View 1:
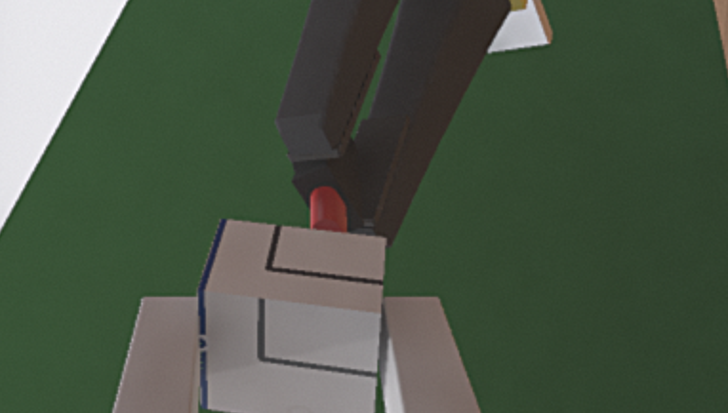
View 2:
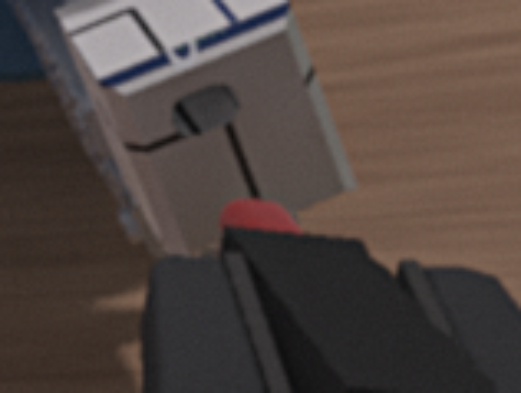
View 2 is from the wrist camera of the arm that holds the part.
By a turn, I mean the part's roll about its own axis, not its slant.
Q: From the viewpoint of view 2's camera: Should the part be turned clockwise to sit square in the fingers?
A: no

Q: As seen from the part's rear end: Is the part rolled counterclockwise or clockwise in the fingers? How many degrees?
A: clockwise, 6°

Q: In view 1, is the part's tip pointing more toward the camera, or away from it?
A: toward
